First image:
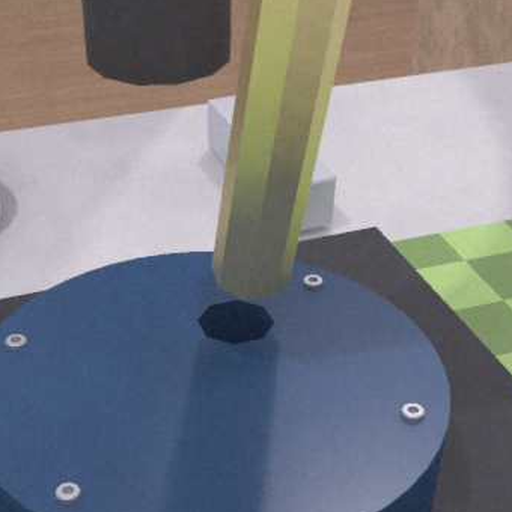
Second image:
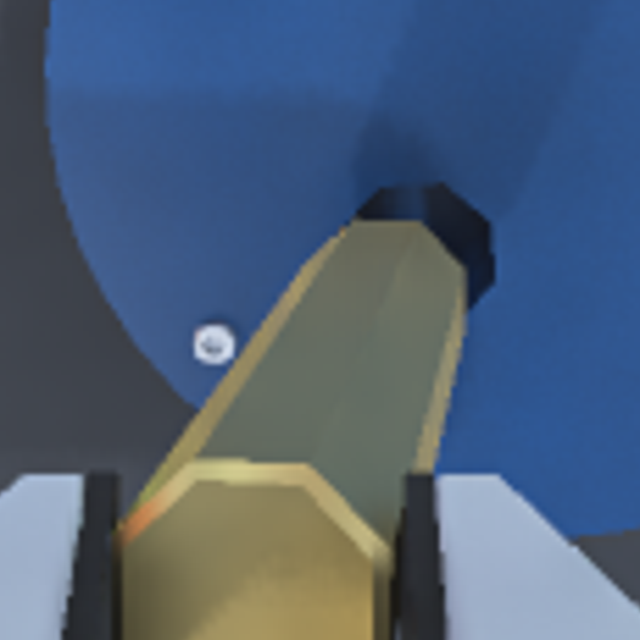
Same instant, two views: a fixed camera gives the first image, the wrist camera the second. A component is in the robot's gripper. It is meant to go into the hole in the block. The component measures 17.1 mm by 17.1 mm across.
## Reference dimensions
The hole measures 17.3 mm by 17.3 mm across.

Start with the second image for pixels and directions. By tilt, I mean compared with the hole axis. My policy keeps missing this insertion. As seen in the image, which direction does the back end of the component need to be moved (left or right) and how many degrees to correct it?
Right, 4 degrees
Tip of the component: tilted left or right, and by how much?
Right by 4°
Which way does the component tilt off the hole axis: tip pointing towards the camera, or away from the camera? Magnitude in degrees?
away, 11 degrees
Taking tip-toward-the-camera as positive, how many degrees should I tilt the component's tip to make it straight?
11 degrees
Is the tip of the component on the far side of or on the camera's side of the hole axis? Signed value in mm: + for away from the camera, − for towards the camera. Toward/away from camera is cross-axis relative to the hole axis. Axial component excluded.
0.3
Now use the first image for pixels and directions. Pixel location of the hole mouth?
(235, 321)
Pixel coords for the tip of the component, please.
(250, 276)
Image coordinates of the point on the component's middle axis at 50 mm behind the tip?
(283, 88)
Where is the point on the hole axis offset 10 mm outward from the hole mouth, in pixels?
(236, 286)
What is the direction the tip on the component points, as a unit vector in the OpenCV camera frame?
[-0.07, 0.62, 0.78]
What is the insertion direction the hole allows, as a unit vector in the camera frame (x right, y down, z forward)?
[0.03, 0.75, 0.66]
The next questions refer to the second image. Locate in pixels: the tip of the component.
(385, 297)
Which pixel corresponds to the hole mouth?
(416, 257)
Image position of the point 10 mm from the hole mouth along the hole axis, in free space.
(416, 289)
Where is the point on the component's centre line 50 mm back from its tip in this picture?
(339, 400)
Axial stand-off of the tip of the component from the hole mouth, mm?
12.0 mm
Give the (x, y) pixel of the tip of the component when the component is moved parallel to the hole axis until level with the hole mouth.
(387, 258)
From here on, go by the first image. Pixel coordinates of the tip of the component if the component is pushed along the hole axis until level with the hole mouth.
(248, 318)
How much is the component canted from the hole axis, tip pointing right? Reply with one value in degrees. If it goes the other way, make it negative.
-6
